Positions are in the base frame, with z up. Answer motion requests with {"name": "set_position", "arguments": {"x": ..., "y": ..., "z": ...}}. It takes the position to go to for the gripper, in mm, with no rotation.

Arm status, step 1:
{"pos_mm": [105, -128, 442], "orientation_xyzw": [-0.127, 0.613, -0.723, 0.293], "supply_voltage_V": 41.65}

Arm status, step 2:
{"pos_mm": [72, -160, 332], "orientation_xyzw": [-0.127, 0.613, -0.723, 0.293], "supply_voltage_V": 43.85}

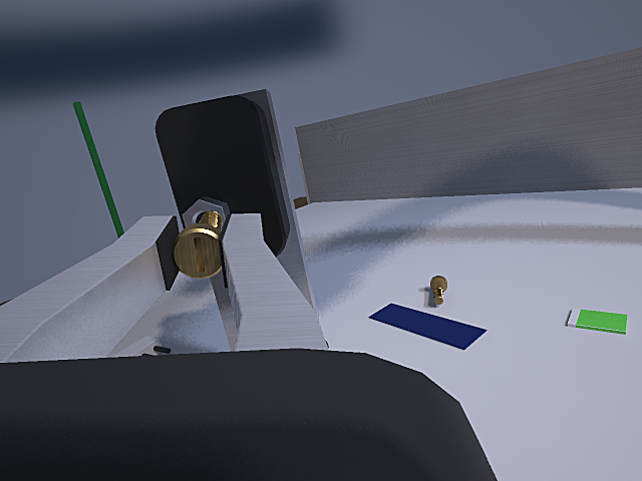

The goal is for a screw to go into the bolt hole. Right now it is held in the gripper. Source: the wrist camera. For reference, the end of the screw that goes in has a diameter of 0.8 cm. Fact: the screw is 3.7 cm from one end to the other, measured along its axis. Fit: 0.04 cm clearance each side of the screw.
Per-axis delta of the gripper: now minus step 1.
[-33, -32, -110]

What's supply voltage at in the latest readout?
43.85 V

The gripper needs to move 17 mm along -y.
{"name": "set_position", "arguments": {"x": 72, "y": -177, "z": 332}}
